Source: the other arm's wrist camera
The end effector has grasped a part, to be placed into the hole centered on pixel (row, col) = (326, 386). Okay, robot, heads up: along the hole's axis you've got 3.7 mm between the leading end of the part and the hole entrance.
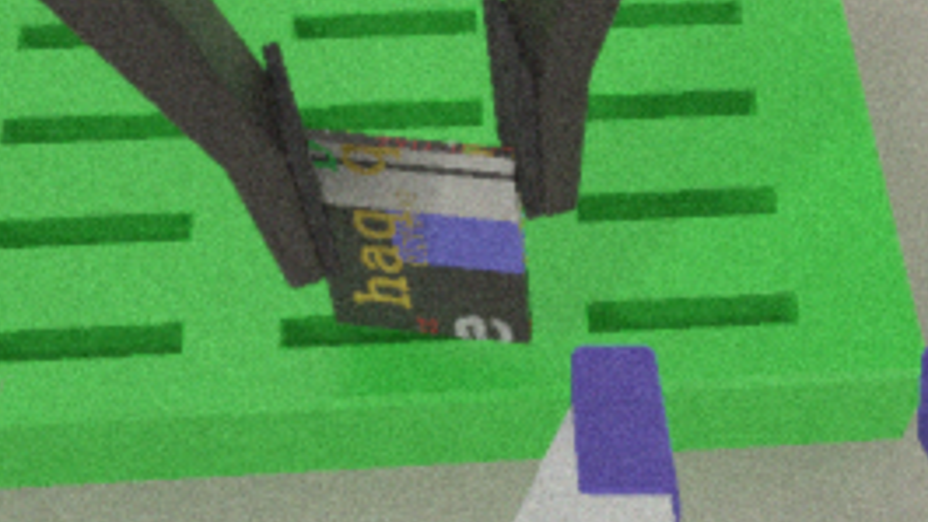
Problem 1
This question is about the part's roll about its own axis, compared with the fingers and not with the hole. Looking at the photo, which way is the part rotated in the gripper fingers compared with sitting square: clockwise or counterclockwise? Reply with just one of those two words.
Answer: clockwise

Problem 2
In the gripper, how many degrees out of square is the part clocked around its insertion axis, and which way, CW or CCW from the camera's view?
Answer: 26.5° CW

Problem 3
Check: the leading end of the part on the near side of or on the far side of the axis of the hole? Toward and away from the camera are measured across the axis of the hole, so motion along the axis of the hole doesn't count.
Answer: near side

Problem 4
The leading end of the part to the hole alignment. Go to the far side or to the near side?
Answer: far side

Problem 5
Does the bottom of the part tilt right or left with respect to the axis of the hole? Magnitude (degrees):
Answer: 2.9° right

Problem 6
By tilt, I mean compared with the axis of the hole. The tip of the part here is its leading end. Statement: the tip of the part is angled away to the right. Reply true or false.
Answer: true

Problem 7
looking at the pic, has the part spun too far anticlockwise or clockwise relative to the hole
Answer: clockwise

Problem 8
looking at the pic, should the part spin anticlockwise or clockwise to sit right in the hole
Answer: anticlockwise

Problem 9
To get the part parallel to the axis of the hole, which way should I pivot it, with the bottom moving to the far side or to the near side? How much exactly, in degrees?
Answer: 9.8° to the far side

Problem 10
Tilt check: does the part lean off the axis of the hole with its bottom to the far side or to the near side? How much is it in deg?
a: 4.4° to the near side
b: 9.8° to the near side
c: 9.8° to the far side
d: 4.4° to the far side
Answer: b

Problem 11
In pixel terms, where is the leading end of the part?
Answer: x=434, y=327

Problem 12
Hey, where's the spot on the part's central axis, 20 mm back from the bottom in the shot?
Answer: x=415, y=218

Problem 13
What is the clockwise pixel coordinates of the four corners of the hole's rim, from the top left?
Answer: x=280, y=316, x=492, y=305, x=494, y=337, x=278, y=347

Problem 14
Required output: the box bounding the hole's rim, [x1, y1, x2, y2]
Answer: [278, 305, 494, 347]

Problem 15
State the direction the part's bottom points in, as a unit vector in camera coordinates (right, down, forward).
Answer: [0.05, 0.71, 0.70]

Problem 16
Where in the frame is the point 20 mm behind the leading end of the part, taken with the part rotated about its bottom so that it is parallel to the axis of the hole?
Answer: x=427, y=241

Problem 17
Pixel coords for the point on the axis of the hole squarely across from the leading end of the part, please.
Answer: x=385, y=312

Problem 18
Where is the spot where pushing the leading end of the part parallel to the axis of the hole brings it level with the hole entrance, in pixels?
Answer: x=435, y=342

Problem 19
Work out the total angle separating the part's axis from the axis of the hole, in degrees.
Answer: 10.2
